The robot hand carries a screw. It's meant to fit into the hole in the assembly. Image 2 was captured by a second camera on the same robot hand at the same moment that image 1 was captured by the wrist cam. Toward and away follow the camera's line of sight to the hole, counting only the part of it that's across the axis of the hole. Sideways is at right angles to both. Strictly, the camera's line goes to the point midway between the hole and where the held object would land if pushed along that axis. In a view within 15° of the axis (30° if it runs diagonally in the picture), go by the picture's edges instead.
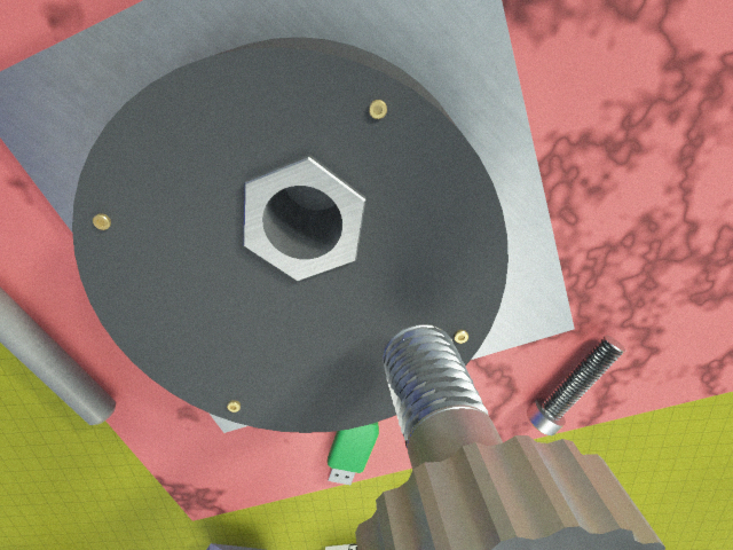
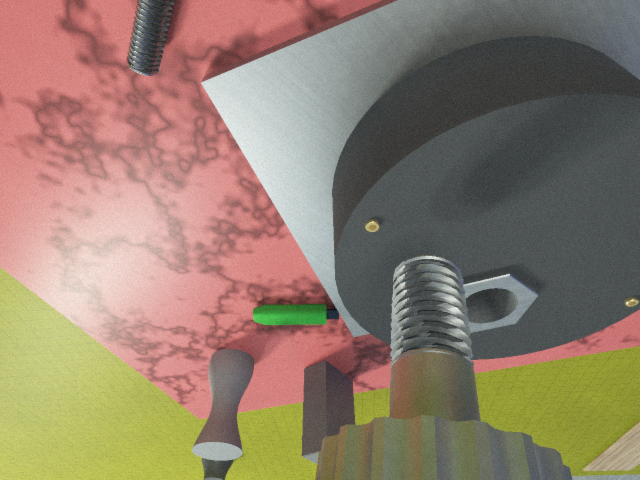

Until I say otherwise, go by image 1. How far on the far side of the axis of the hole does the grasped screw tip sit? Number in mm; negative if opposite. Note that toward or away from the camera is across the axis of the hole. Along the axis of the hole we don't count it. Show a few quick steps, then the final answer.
Image 1: tip at (417, 352), hole at (302, 224)
Image 2: tip at (427, 276), hole at (488, 306)
Let g be the gap along the axis, d the offset away from image 1's camera, and s the offset to the right in image 1
s ≈ 31.1 mm
In image 1 it looks 24.1 mm out along the axis: 0.41 g + 0.87 d - 0.27 s = 24.1
In image 2 it looks -12.6 mm out along the axis: 0.83 g - 0.5 d - 0.26 s = -12.6
Solving: g = 13.3 mm, d = 31.1 mm
Answer: 31.1

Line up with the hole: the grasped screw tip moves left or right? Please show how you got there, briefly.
Tip at (417, 352), hole at (302, 224)
Gap along the axis ≈ 13.3 mm
Pushed straight in, it lands at (413, 324)
Its miss has a component of 112.1 px right
Scale that way ≈ 3.6 px/mm
Offset = 112.1 / 3.6 = 31.1 mm
Answer: Left

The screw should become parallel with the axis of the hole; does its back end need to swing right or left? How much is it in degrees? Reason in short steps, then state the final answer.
Tip at (417, 352)
50 mm back along its center line: (483, 525)
If it were straight, that would be at (443, 529)
The difference has a component of 40.5 px right
At about 5.58 px/mm, that's 40.5 / 5.58 = 7.3 mm
Its back end leans asin(7.3 / 50) = 8° that way, so its tip points left
Answer: Left, 8 degrees

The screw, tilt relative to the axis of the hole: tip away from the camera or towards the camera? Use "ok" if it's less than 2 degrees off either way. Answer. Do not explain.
ok

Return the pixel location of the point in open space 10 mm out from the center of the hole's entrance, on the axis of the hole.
(297, 240)

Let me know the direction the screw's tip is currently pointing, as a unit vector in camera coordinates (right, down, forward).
[-0.15, -0.48, 0.87]

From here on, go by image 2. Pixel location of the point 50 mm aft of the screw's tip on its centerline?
(435, 459)

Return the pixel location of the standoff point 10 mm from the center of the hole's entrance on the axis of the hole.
(496, 329)

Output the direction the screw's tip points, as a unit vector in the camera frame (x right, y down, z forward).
[0.15, -0.69, 0.71]

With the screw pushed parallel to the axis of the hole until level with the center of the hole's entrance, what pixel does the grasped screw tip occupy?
(419, 244)

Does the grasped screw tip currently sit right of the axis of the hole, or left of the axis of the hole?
Left

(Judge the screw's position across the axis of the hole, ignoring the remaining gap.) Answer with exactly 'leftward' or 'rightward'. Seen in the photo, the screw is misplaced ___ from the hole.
leftward
